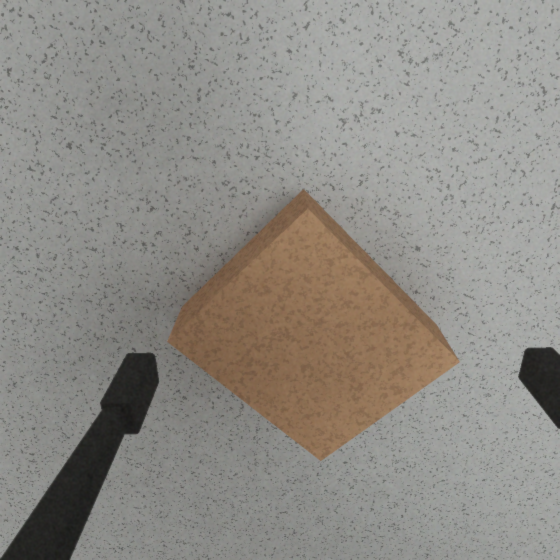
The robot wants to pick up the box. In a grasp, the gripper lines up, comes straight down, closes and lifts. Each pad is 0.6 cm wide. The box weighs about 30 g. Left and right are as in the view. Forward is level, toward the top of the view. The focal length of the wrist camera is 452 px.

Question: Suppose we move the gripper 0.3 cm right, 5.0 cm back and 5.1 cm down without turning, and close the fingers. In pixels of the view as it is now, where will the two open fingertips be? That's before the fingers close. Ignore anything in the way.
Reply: (213, 398) and (431, 396)

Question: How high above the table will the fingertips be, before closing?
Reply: 1.8 cm

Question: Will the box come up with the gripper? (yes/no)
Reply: no

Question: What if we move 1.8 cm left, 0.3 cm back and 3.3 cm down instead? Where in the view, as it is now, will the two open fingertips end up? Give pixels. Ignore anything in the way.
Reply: (126, 309) and (401, 305)

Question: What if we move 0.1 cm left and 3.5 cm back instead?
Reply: (169, 481) and (486, 477)
